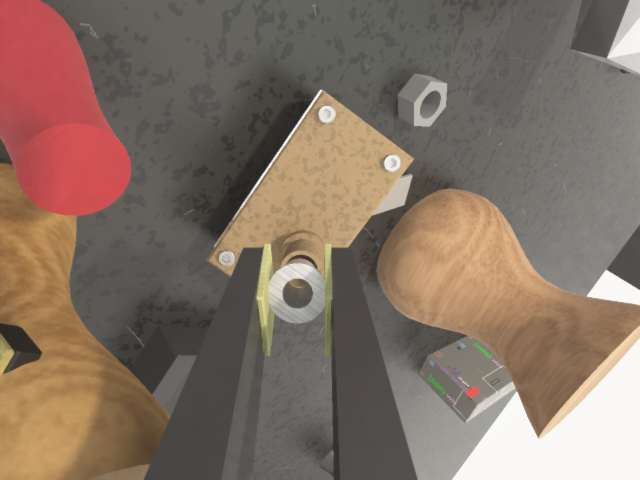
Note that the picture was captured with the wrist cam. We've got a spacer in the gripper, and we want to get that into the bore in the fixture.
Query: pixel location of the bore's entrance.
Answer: [301, 270]

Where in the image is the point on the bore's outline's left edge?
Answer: [284, 268]

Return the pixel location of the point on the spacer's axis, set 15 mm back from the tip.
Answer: [298, 286]

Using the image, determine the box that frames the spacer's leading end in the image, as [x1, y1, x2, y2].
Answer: [282, 258, 316, 293]

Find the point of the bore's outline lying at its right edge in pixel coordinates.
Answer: [317, 273]

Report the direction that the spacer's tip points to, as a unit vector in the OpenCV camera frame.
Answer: [-0.03, -0.06, 1.00]

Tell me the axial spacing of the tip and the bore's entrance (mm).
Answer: 24.6

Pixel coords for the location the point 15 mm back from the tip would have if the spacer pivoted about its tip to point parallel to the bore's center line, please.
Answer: [296, 297]

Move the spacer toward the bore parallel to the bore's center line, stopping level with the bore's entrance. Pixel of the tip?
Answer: [303, 251]

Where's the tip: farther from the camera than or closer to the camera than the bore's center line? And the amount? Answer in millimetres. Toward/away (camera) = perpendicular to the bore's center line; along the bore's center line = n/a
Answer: 5.9 mm closer

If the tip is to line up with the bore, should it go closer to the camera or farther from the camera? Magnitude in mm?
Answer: 5.9 mm farther

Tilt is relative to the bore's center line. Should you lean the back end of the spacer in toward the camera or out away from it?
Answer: away

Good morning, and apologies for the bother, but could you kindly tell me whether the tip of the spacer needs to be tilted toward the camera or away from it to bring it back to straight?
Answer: Toward
